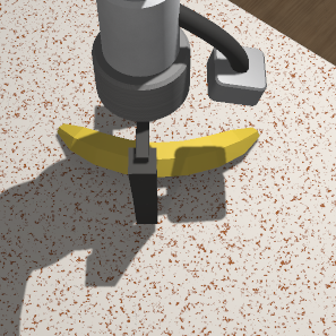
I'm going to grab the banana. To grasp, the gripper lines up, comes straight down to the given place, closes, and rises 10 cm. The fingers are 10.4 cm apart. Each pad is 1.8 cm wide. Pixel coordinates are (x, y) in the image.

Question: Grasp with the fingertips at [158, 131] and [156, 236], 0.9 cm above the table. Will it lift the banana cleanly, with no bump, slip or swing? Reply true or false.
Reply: true
